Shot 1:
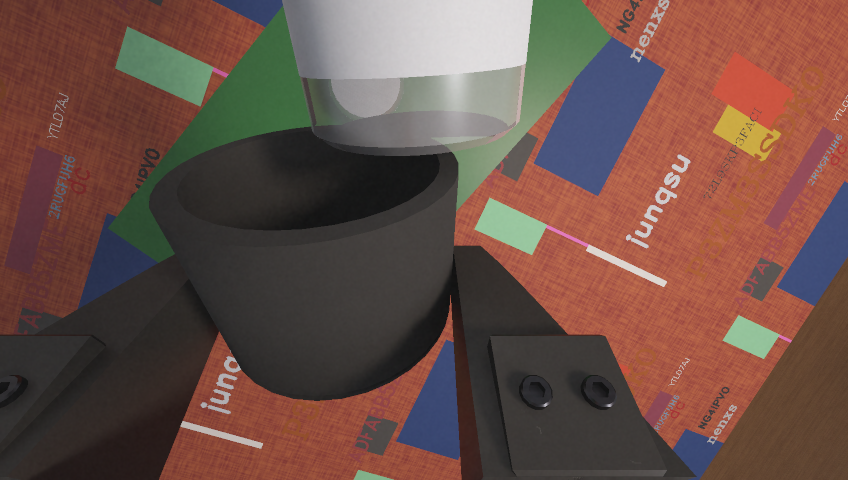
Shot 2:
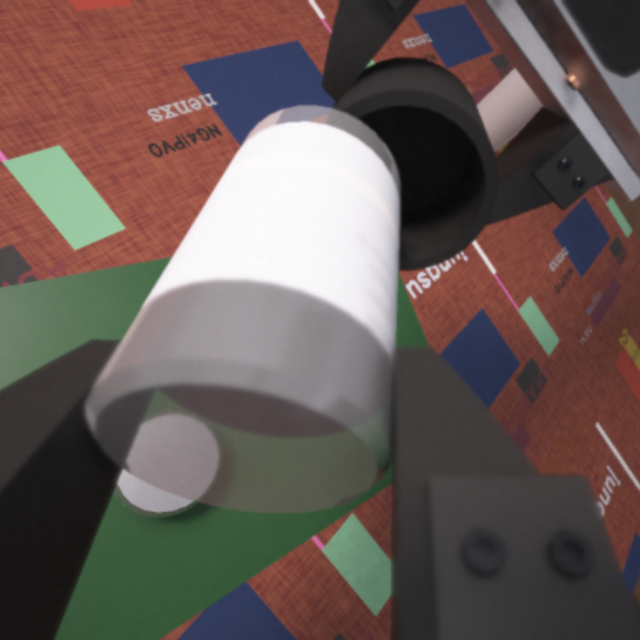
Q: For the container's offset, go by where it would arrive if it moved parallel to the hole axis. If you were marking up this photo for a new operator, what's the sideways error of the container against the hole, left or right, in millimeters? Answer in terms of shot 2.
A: Left, 22 mm
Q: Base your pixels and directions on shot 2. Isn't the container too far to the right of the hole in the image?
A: No
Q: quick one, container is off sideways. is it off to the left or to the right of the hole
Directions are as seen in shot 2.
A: to the left
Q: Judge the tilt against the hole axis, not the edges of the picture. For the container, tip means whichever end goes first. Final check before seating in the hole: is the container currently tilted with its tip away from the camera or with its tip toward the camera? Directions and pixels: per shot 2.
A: It is tilted with its tip 4.0° toward the camera.
